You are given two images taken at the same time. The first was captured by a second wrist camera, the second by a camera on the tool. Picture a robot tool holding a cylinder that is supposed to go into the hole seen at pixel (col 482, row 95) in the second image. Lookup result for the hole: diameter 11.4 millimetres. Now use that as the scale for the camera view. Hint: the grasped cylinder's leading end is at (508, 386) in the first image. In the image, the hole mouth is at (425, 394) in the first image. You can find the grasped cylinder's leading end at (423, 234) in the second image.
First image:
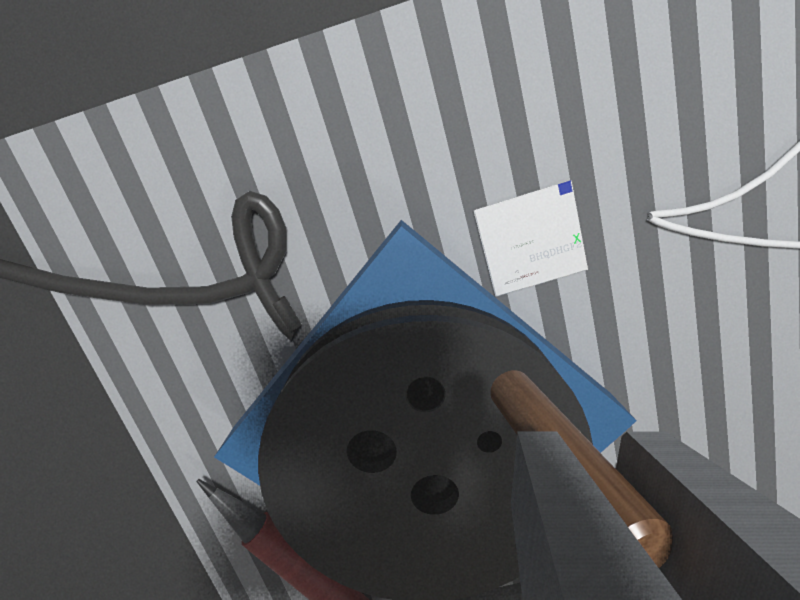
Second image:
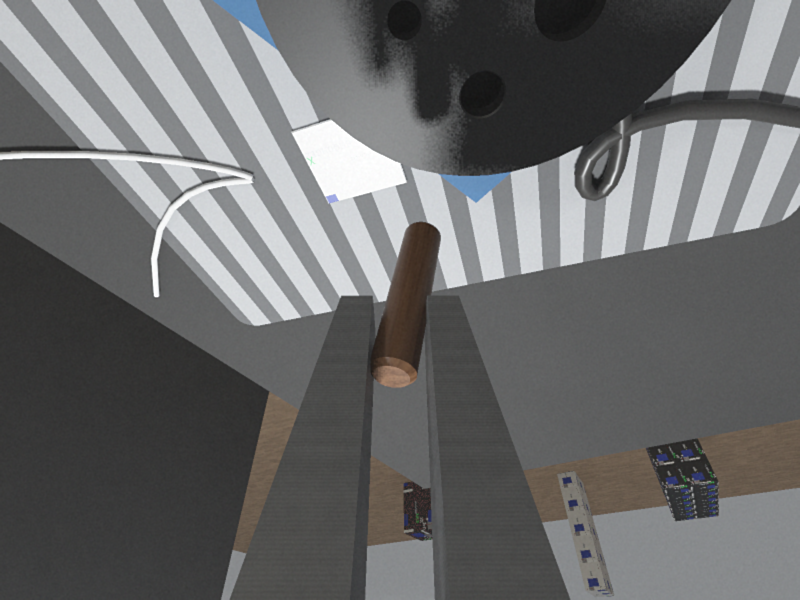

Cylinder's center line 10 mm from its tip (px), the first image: (529, 412)
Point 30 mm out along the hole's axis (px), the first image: (432, 459)
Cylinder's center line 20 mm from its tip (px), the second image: (410, 291)
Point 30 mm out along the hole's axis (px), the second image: (500, 154)
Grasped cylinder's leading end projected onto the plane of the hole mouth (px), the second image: (419, 165)
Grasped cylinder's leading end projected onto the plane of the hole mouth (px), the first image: (481, 332)

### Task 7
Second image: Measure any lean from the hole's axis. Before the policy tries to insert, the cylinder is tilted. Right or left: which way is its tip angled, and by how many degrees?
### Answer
Right, 9 degrees

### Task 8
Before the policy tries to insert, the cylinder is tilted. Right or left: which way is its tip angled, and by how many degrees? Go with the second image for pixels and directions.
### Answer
Right, 9 degrees

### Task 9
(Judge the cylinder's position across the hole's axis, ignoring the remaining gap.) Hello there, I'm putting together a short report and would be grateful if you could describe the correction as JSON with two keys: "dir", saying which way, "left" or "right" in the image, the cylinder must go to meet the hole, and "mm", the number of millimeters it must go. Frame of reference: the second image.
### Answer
{"dir": "right", "mm": 20.1}

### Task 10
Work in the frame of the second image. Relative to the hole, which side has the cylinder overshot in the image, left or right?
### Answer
Left

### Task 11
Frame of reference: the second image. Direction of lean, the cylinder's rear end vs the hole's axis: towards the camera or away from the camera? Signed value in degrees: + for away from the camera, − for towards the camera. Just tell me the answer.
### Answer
-4

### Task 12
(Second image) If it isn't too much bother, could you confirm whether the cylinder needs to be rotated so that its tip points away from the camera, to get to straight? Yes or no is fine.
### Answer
No

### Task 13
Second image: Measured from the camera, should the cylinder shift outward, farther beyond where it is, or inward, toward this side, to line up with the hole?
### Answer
Inward
